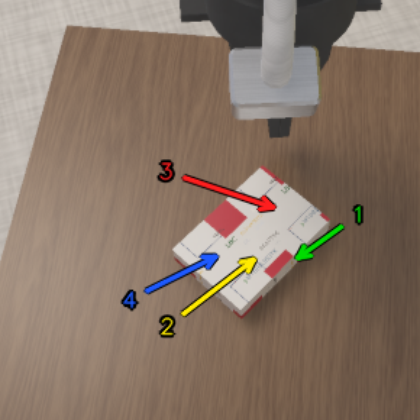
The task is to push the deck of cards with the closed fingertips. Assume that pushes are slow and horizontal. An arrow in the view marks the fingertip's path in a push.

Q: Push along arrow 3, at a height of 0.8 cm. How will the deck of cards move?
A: It slides, and turns clockwise by about 35° (seen from above).
